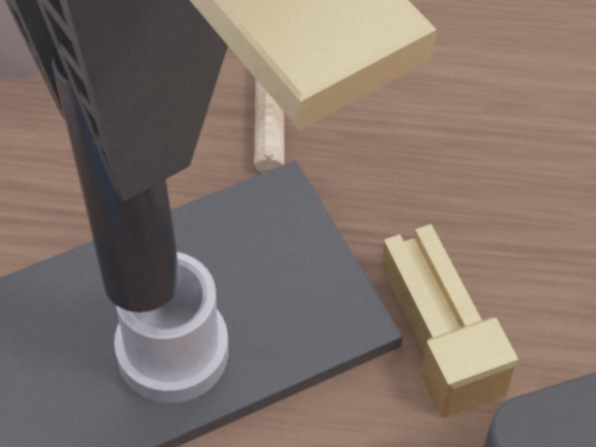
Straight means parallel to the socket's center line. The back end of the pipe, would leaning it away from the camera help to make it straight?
No

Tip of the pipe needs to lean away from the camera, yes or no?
Yes

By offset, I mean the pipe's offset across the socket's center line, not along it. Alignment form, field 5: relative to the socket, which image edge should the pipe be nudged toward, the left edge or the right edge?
Right edge

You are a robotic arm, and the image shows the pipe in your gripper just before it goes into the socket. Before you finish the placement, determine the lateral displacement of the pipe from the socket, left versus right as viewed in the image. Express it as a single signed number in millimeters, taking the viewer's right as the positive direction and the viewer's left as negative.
-4.4 mm

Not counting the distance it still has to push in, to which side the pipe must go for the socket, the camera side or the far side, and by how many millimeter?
To the far side, 1.6 mm.

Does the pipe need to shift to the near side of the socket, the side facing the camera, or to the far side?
far

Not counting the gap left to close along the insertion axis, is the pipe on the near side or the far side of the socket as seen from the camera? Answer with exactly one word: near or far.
near
